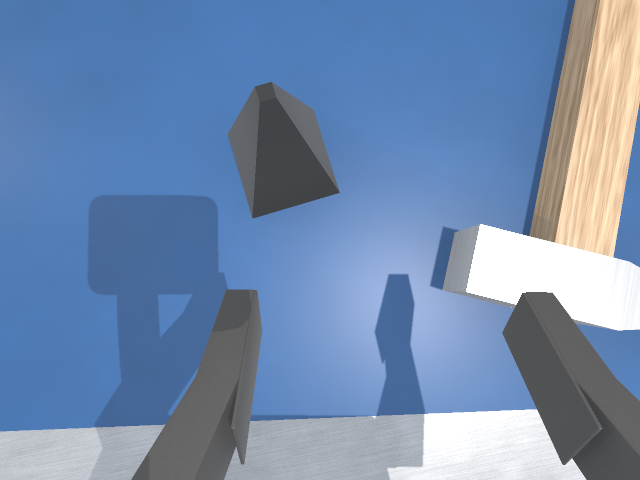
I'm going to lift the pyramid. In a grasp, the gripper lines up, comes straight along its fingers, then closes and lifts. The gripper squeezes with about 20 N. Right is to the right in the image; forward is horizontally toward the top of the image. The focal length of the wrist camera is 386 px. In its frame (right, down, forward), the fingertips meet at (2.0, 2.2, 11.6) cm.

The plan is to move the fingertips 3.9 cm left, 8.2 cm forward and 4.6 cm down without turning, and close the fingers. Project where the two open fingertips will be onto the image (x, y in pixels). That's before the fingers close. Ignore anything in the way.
(187, 114) and (360, 117)

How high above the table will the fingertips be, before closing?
3.7 cm

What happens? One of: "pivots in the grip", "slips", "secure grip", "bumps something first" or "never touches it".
secure grip

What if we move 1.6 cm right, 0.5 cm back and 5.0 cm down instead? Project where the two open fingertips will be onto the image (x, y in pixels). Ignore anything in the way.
(314, 313) and (490, 315)

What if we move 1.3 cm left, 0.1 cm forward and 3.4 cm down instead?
(237, 303) and (433, 304)

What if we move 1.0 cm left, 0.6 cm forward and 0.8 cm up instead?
(221, 292) and (490, 294)

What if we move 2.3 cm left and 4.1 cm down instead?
(217, 303) and (404, 304)
